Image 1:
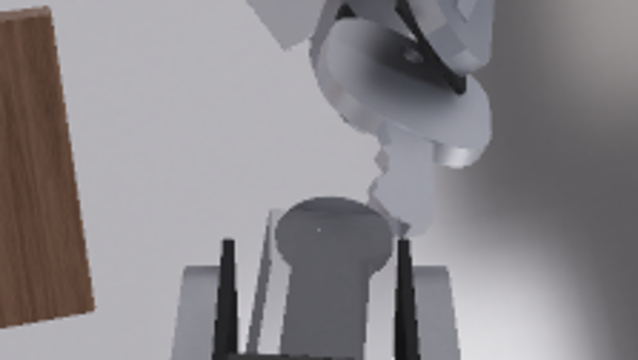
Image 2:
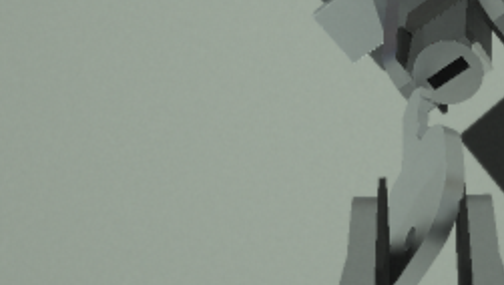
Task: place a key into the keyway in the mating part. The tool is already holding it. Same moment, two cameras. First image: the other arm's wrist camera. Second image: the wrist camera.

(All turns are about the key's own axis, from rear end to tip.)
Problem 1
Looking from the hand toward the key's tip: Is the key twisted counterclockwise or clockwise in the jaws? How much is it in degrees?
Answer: 27° clockwise
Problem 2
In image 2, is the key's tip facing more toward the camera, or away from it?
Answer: Away
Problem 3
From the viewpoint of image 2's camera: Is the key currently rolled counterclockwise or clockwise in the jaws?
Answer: Clockwise
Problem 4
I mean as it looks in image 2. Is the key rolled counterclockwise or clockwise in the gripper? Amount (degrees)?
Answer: 27° clockwise
